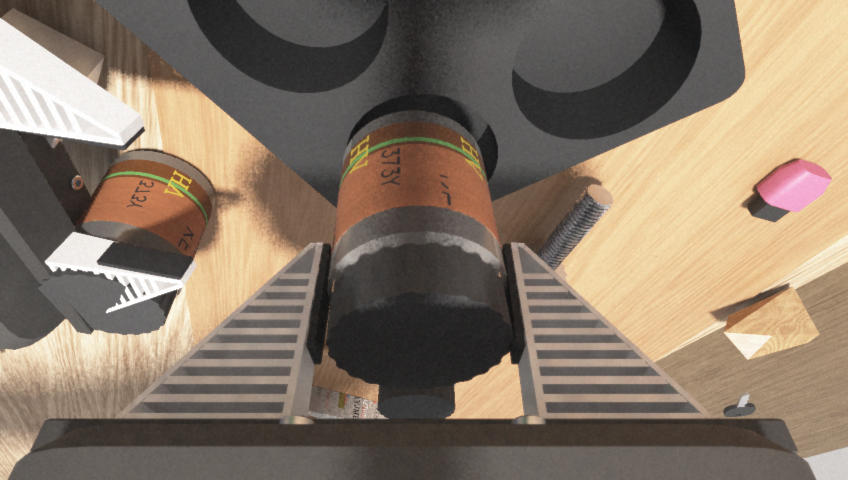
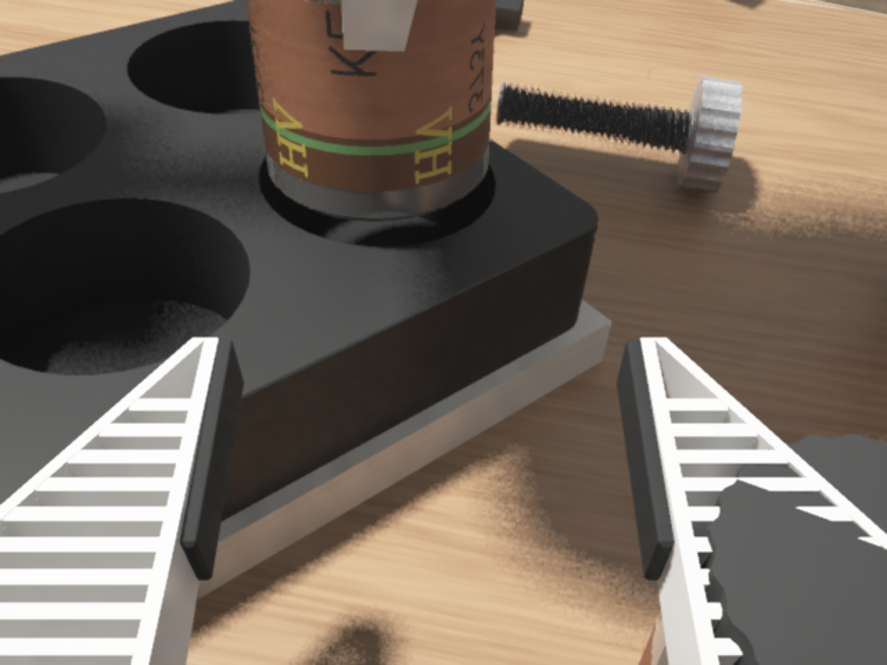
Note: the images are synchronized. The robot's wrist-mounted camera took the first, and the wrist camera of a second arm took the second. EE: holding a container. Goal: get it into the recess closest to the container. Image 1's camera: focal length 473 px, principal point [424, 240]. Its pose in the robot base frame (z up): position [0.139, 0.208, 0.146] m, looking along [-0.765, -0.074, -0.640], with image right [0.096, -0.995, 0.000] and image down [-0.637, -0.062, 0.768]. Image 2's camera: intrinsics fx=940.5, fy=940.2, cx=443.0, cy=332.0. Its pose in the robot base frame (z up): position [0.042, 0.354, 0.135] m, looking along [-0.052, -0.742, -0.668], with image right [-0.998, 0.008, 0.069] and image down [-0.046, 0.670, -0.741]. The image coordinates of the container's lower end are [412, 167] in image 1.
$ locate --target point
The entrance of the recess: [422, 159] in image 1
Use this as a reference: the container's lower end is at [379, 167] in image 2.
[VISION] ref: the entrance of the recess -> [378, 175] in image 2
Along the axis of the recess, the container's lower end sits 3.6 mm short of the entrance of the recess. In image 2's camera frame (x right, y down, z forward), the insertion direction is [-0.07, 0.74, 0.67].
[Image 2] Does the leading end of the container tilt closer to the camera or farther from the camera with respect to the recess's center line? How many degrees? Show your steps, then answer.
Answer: If it were straight, the container would be seen about 58° from end-on
It's seen about 60° from end-on
Its tail end leans 60 - 58 = 2° farther from the camera, so its leading end points closer to the camera
=> closer, 2°

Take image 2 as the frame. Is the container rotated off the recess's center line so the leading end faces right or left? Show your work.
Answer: Leading end at [379, 167]
20 mm back along its center line: [375, 66]
If it were straight, that would be at [381, 68]
The difference has a component of 6.8 px left
At about 5.79 px/mm, that's 6.8 / 5.79 = 1.2 mm
Its tail end leans asin(1.2 / 20) = 3° that way, so its leading end points right
=> right

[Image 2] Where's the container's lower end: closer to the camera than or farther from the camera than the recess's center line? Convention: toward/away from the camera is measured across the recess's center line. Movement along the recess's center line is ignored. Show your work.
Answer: Image 2: leading end at [379, 167], recess at [378, 175]
Image 1: leading end at [412, 167], recess at [422, 159]
Let g be the gap along the axis, d the offset away from image 2's camera, and s the offset to the right in image 2
s ≈ 0.1 mm
In image 2 it looks 1.5 mm out along the axis: 0.84 g + 0.54 d = 1.5
In image 1 it looks -2.8 mm across the axis (right is positive): 1.0 d - 0.06 s = -2.8
Solving: g = 3.6 mm, d = -2.8 mm
=> closer
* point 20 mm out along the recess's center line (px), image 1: [422, 208]
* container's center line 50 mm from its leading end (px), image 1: [418, 308]
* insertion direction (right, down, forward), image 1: [0.00, -0.77, 0.64]
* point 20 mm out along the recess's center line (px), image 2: [381, 79]
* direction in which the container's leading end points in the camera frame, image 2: [-0.01, 0.77, 0.64]
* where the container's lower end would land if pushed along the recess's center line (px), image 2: [378, 183]
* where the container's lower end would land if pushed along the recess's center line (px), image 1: [412, 159]
